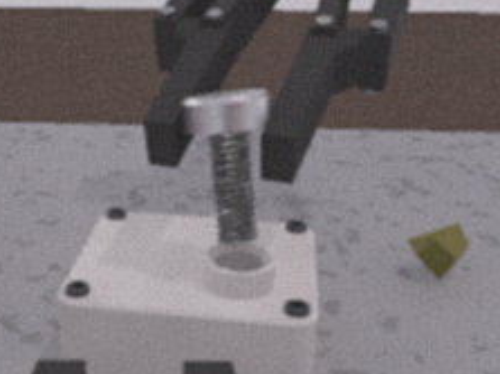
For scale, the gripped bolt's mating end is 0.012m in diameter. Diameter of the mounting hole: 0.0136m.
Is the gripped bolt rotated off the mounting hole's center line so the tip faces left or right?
Right

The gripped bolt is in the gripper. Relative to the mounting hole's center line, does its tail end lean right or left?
Left

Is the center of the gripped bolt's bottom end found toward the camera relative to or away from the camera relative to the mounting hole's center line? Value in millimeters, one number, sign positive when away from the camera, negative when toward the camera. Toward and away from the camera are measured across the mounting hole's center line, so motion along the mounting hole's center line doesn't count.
+2.2

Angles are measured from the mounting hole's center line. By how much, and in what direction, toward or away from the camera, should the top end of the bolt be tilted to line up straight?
11° toward the camera

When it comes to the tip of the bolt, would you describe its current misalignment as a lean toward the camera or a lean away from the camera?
Toward
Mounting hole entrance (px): [239, 256]
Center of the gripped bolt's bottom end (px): [237, 240]
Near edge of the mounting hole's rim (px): [239, 268]
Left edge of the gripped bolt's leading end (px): [216, 242]
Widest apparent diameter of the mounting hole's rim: 51 px
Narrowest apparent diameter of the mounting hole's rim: 23 px
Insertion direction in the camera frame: [0.00, 0.89, 0.45]
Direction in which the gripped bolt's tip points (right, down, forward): [0.11, 0.96, 0.26]
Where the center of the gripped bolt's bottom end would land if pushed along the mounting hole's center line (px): [236, 252]
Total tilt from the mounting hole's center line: 14°
